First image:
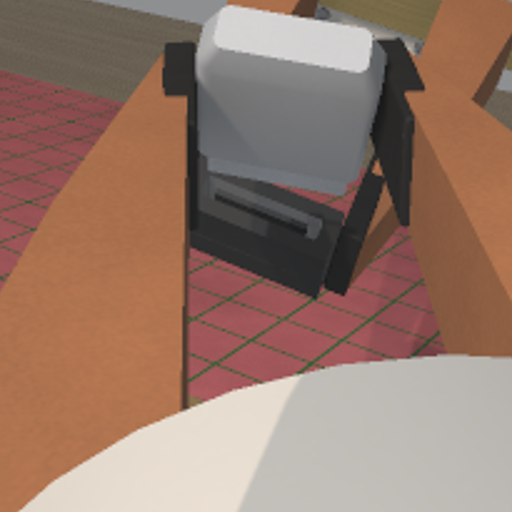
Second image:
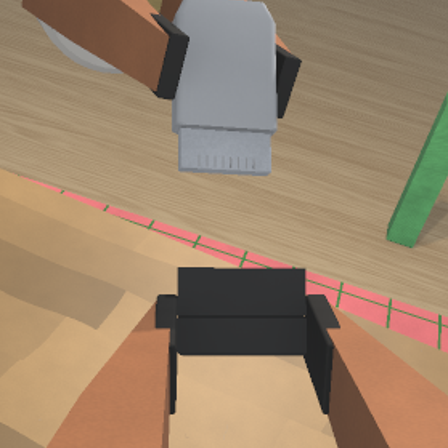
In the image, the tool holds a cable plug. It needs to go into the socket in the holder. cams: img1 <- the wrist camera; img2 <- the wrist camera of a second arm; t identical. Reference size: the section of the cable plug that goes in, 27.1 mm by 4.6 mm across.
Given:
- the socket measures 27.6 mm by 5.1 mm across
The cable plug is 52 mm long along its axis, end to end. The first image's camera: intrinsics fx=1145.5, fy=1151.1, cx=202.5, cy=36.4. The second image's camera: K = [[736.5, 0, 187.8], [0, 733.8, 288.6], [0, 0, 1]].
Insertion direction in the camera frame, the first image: [0.00, 0.55, 0.84]
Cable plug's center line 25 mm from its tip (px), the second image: (224, 90)
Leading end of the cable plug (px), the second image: (225, 172)
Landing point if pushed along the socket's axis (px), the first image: (269, 234)
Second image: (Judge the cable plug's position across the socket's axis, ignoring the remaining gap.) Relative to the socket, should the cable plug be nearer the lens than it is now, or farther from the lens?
Nearer
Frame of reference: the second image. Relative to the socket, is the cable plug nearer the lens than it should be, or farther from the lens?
Farther
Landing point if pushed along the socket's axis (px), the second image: (225, 272)
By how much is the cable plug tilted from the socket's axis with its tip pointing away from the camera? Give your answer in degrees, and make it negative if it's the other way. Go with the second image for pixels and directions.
-2
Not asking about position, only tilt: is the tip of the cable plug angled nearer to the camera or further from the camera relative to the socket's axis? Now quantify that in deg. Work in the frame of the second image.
2° nearer
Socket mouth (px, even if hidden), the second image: (240, 270)
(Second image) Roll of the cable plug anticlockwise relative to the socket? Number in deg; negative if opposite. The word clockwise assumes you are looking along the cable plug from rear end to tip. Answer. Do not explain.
12
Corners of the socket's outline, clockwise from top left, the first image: (208, 174), (323, 220), (315, 240), (199, 193)
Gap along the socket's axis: 30 mm
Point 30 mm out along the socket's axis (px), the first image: (268, 143)
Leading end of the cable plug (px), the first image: (277, 173)
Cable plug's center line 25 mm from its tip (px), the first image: (284, 115)
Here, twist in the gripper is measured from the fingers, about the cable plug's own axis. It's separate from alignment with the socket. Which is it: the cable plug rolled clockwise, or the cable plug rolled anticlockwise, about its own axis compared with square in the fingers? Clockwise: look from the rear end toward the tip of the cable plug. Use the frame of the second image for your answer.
Clockwise
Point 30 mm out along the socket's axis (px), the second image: (240, 165)
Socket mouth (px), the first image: (261, 207)
